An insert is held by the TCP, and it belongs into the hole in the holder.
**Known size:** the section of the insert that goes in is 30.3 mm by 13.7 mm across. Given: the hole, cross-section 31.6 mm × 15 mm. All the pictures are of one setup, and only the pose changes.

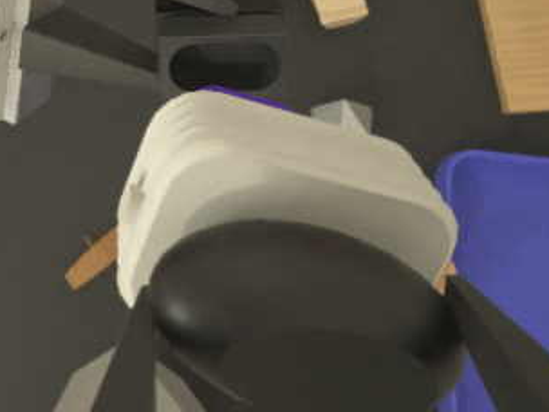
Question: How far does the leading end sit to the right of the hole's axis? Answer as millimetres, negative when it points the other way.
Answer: 1
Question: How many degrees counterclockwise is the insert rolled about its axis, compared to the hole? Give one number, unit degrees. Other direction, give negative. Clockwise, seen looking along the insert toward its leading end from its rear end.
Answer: -21
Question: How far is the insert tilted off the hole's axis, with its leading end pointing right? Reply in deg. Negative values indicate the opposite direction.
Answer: -3

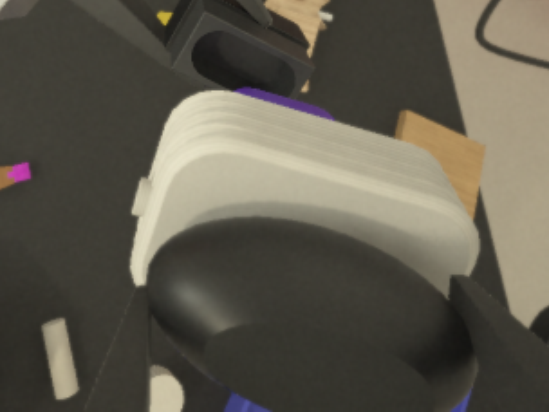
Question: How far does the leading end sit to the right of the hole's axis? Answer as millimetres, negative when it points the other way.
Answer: 4
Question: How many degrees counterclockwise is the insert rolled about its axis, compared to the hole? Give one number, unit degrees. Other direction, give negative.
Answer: 13
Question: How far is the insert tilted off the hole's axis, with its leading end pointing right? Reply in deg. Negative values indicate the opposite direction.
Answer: 5
